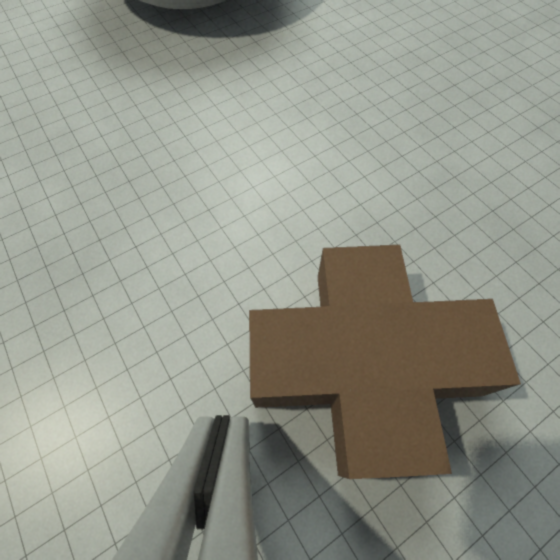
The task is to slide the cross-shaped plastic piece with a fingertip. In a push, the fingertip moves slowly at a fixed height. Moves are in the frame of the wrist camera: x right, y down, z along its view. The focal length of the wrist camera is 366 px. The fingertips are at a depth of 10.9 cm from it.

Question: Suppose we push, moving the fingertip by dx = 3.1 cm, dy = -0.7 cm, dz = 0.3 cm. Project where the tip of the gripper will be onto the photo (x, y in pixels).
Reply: (326, 404)

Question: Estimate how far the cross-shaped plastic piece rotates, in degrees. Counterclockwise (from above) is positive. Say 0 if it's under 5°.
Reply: 0

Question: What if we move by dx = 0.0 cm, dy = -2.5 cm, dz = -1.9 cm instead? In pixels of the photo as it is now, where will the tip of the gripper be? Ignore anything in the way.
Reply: (211, 362)

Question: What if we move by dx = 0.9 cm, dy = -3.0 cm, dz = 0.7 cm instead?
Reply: (255, 326)
